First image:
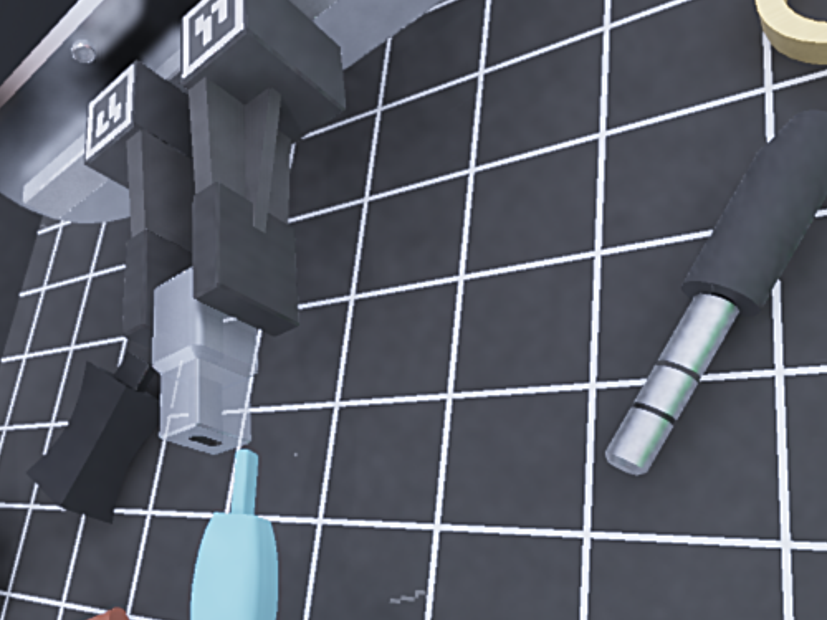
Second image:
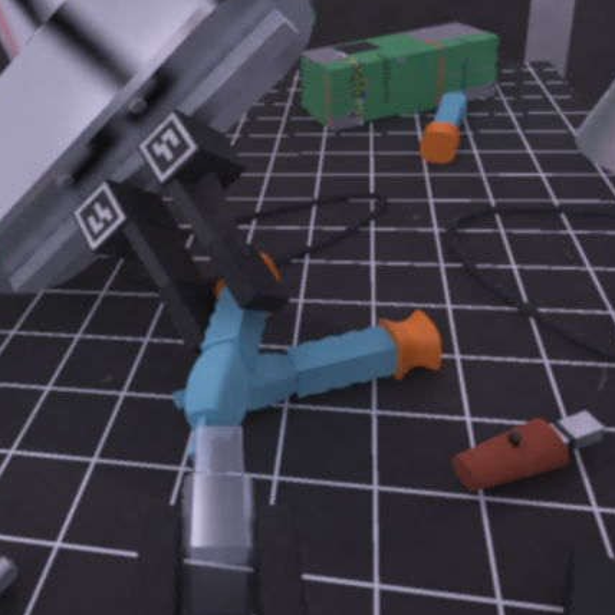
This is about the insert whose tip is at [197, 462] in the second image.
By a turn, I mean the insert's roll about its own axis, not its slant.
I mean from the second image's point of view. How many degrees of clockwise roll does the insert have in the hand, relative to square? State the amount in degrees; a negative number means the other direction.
22
